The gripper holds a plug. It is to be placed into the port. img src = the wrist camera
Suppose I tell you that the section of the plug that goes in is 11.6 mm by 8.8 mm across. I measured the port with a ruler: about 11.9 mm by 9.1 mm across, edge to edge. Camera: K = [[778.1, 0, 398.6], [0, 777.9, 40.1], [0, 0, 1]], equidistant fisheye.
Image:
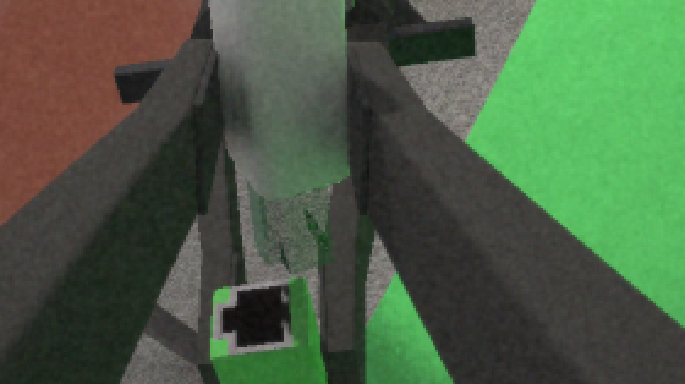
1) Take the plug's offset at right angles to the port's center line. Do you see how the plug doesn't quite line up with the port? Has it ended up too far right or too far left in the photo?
It's ended up too far right.

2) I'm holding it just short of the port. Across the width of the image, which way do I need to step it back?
To the left.

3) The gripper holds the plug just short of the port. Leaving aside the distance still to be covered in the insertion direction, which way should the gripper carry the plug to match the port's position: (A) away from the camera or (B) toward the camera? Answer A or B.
B

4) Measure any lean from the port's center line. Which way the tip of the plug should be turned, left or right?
It should be turned to the right.

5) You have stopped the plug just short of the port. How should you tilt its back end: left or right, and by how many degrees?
Left, 5.9°

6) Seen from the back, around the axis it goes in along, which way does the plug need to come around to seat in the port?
Clockwise
